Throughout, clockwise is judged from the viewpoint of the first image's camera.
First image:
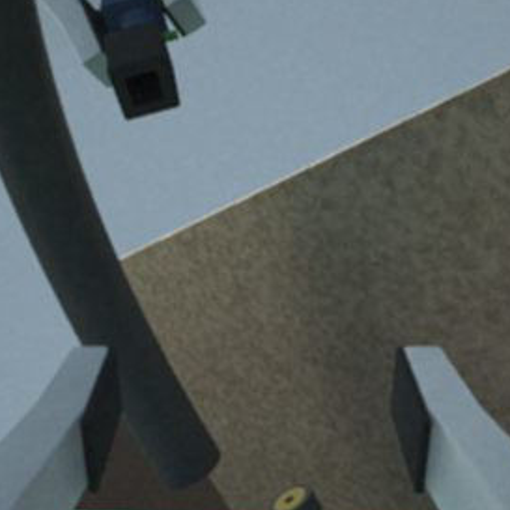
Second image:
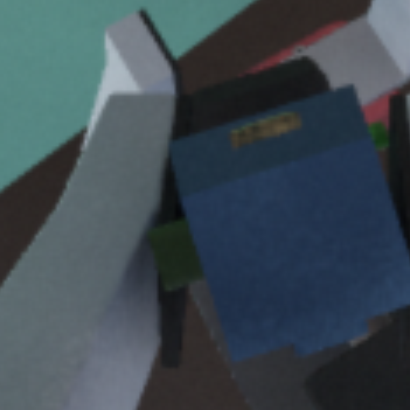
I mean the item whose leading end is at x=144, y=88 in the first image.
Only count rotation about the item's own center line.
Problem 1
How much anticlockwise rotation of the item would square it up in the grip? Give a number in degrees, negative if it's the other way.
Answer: 18
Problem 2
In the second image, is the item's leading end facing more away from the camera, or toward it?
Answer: away
